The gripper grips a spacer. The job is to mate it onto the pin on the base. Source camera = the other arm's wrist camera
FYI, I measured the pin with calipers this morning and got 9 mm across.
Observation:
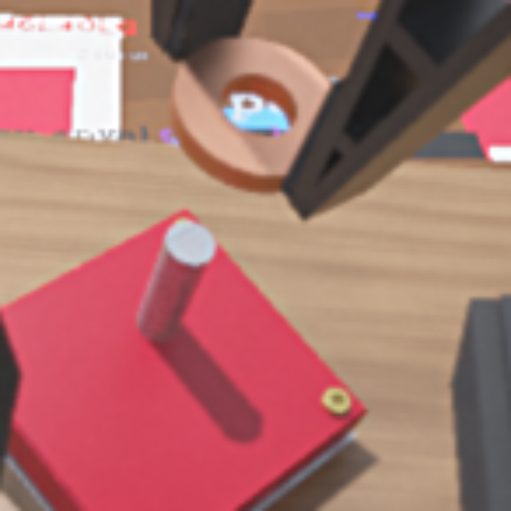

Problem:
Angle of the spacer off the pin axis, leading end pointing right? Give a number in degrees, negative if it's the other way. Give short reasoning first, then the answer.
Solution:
Leading end at [251, 125]
10 mm back along its center line: [269, 79]
If it were straight, that would be at [272, 77]
The difference has a component of 1.3 px left
At about 7.27 px/mm, that's 1.3 / 7.27 = 0.2 mm
Its back end leans asin(0.2 / 10) = 1° that way, so its leading end points right
Final answer: 1
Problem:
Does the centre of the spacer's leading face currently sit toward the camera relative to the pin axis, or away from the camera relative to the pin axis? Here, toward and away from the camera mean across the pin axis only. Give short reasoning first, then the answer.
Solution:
Leading end at [251, 125], pin at [190, 242]
Gap along the axis ≈ 39.0 mm
Pushed straight on, it lands at [190, 271]
Its miss has a component of 26.5 px toward the camera
Scale that way ≈ 4.49 px/mm
Offset = 26.5 / 4.49 = 5.9 mm
Final answer: toward
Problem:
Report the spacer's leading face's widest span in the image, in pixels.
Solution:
169 px
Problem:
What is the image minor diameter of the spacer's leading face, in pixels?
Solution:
127 px
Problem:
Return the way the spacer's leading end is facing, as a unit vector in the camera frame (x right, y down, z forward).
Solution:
[-0.27, 0.45, 0.85]
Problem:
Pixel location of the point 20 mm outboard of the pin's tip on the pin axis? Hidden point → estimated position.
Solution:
[219, 173]
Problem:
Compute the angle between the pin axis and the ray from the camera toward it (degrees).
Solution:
38 deg
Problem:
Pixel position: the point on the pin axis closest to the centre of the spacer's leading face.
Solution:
[251, 93]
